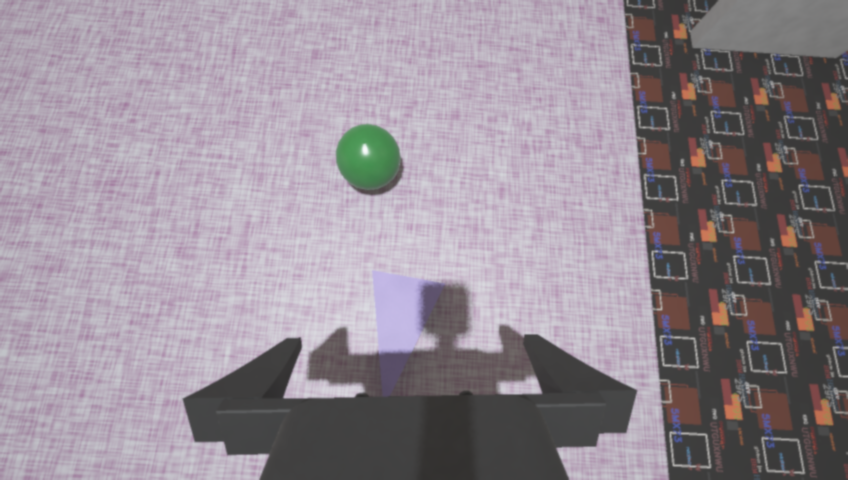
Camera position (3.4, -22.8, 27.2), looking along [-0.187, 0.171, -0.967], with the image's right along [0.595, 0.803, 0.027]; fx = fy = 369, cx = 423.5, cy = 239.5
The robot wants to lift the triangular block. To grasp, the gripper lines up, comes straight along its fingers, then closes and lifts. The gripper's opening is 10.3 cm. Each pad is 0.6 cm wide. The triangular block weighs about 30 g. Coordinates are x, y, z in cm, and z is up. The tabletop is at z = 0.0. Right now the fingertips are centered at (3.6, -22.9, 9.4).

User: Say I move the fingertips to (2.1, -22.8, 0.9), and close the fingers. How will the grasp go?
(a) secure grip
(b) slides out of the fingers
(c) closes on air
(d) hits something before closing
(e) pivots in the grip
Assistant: a
